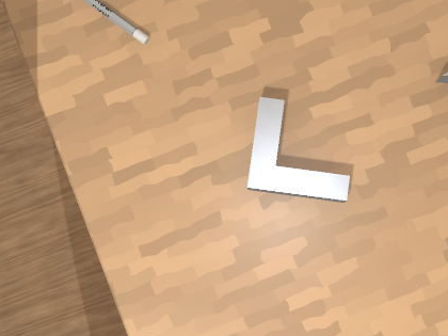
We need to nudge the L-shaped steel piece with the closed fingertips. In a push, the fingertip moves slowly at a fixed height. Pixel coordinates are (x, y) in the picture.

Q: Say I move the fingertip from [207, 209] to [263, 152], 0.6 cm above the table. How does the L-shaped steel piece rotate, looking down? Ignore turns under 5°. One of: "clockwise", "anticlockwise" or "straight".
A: clockwise
